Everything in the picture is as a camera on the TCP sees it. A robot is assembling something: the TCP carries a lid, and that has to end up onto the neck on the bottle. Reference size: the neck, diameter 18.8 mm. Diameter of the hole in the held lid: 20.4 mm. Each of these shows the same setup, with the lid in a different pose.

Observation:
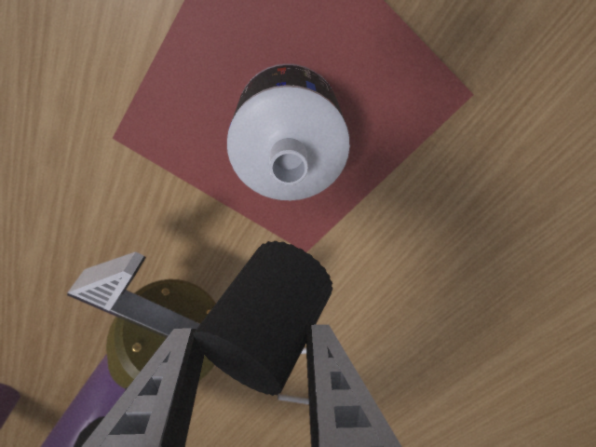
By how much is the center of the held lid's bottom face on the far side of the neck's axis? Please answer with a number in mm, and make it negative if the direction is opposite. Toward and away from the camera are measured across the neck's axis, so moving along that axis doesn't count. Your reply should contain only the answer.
-2.8
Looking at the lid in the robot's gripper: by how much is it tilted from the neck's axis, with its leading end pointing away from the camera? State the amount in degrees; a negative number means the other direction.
-10
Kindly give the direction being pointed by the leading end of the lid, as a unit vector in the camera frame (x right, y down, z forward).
[0.46, -0.63, 0.63]

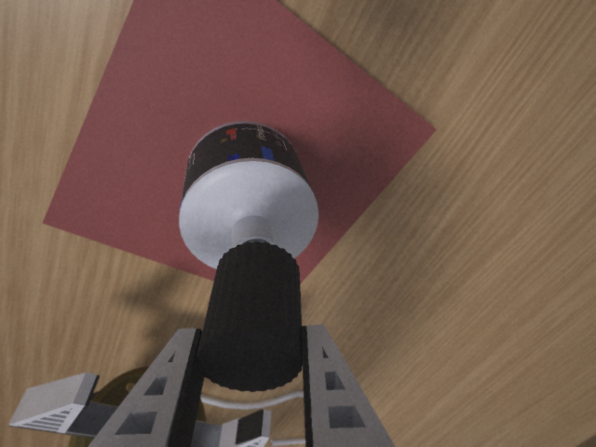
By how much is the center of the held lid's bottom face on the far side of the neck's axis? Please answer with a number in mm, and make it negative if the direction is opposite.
-17.8
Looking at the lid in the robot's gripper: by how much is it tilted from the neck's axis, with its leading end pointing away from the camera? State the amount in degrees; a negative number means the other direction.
0
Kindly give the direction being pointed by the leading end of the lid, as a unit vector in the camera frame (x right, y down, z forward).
[-0.02, -0.58, 0.81]

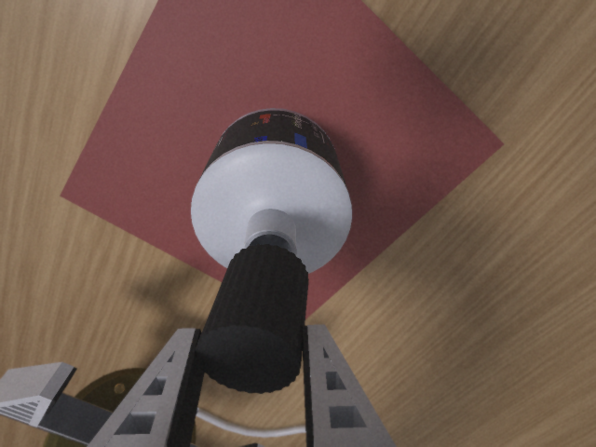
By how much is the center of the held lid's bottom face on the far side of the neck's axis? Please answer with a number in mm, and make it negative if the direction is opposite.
0.5
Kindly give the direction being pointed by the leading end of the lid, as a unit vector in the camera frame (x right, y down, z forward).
[0.09, -0.52, 0.85]

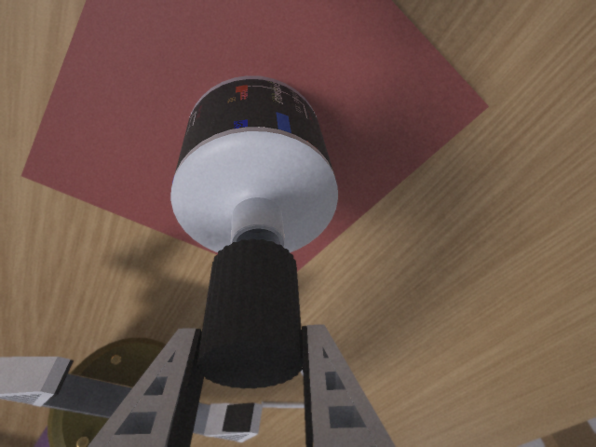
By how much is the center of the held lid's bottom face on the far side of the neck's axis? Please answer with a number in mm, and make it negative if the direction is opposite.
-3.4
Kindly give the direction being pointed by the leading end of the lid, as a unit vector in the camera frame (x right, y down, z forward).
[-0.06, -0.68, 0.74]

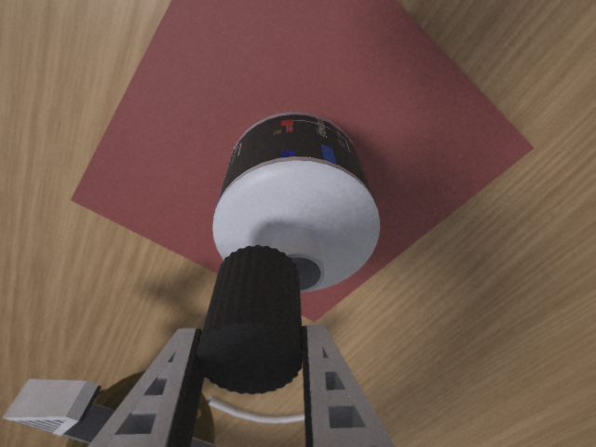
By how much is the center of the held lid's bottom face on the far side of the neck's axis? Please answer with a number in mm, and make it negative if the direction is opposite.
-2.1
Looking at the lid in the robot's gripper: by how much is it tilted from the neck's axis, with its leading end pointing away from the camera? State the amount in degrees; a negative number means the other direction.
6
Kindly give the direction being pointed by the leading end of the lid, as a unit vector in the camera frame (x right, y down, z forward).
[-0.02, -0.49, 0.87]

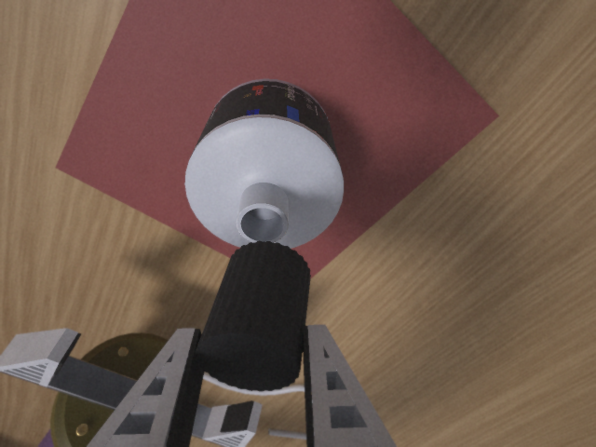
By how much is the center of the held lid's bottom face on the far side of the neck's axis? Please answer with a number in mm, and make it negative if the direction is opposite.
2.0
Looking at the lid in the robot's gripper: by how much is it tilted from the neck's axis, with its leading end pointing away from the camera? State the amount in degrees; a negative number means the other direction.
-1
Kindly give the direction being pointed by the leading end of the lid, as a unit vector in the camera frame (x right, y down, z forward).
[0.12, -0.60, 0.79]

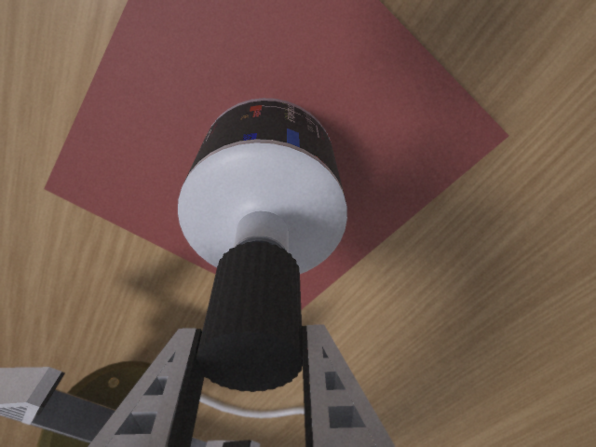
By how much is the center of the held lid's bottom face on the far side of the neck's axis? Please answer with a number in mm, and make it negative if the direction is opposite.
0.0
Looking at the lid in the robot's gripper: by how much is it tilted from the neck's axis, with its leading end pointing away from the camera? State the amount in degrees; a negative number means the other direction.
0
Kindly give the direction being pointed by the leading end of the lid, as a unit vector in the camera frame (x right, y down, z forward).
[-0.02, -0.58, 0.81]

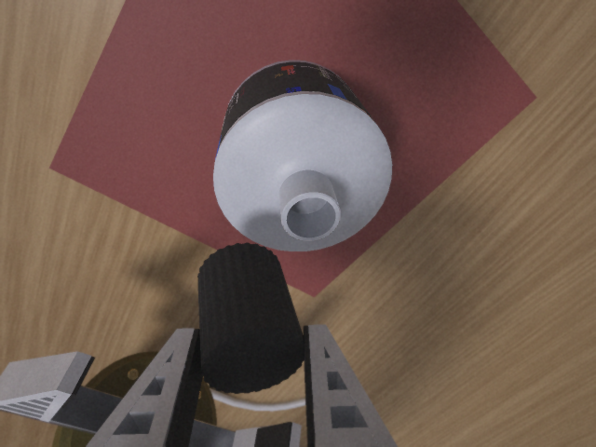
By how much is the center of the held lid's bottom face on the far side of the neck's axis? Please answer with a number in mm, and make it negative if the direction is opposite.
15.5
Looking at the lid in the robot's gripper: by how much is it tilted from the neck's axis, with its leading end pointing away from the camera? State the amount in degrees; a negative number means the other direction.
0
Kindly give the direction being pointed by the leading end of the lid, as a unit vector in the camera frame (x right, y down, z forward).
[-0.25, -0.56, 0.79]
